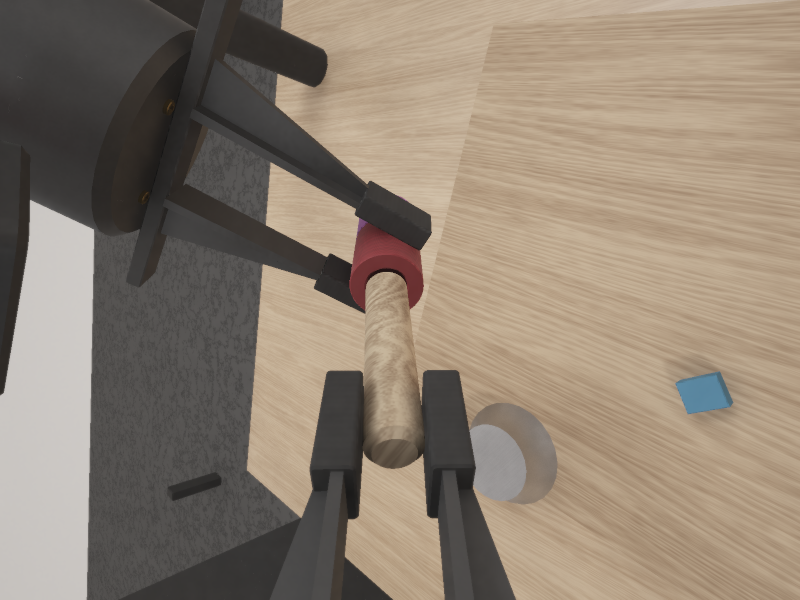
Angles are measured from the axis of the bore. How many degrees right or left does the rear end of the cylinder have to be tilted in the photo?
2° left.
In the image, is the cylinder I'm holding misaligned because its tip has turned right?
No
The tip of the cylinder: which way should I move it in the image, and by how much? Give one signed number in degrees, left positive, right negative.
-2°
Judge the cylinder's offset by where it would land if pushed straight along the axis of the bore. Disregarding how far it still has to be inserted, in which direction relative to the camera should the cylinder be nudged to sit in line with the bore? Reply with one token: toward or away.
away
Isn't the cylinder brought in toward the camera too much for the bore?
Yes
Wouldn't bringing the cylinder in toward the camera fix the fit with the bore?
No
